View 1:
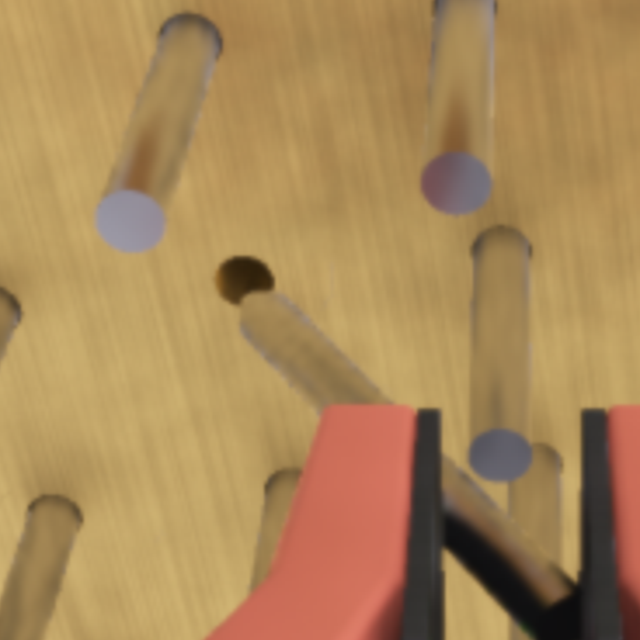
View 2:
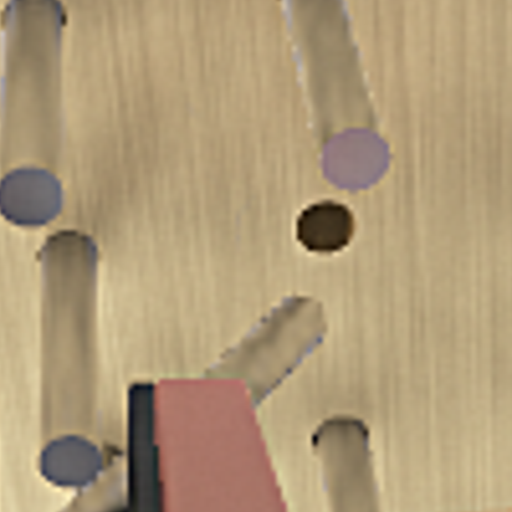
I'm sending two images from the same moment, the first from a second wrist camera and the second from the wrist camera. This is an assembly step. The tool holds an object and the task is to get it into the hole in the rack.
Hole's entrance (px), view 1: (244, 281)
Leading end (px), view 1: (250, 302)
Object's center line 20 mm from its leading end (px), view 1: (363, 416)
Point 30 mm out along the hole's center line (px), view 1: (201, 475)
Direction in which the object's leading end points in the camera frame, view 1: [-0.52, -0.47, 0.72]
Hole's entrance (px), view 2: (325, 227)
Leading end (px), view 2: (315, 307)
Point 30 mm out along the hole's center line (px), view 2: (368, 417)
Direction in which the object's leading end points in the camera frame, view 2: [0.52, -0.44, 0.73]
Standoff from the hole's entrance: 9 mm
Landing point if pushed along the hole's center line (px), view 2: (304, 256)
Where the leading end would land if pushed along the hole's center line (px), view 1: (261, 252)
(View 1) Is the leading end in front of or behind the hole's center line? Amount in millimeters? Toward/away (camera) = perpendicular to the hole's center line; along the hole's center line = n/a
In front, 3 mm
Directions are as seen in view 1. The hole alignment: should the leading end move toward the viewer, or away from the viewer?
Away
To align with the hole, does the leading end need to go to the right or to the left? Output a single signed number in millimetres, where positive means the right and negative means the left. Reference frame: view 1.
-1
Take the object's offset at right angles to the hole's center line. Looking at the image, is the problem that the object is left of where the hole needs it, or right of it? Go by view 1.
It's right of it.
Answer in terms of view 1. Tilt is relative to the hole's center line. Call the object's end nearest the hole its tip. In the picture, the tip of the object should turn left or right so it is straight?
right
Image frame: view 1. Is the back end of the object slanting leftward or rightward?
It slants rightward.
